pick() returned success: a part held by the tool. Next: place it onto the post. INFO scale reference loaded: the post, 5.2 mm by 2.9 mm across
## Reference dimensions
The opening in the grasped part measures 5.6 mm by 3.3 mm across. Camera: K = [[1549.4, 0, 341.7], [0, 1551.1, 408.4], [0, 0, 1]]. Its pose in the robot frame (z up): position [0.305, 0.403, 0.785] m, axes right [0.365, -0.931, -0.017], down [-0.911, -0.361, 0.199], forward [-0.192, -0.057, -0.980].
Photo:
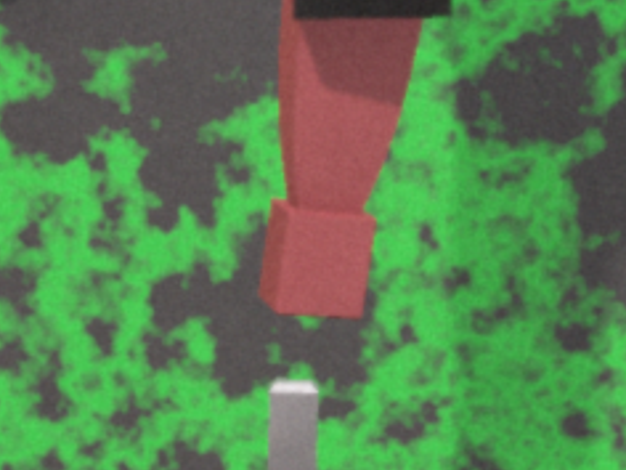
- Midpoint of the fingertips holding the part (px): (370, 6)
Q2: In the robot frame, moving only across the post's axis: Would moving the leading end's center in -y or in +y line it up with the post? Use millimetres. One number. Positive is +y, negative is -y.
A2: 1
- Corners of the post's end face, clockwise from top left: (276, 378), (311, 379), (311, 383), (275, 383)
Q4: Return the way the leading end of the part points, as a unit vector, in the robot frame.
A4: [-0.97, -0.22, -0.11]
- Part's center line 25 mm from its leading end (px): (343, 70)
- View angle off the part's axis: 75.8°
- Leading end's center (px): (309, 308)
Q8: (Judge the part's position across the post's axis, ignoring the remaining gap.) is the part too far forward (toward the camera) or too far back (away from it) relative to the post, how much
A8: too far back, 2 mm
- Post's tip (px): (293, 381)
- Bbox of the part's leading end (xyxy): [256, 296, 363, 320]
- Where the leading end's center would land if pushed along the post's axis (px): (308, 374)
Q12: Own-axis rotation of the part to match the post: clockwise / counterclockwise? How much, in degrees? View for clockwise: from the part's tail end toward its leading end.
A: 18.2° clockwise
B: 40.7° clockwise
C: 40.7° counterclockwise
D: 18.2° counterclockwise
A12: A
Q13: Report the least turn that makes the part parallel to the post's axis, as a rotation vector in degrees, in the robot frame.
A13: [0, -2, 7]
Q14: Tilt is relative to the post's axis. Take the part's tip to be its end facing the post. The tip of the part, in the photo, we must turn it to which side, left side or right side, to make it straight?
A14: right
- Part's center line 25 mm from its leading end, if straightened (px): (311, 67)
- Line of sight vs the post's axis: 72.0°
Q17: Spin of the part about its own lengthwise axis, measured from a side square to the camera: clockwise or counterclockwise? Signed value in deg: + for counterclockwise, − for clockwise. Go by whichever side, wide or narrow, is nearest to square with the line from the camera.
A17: 19.0
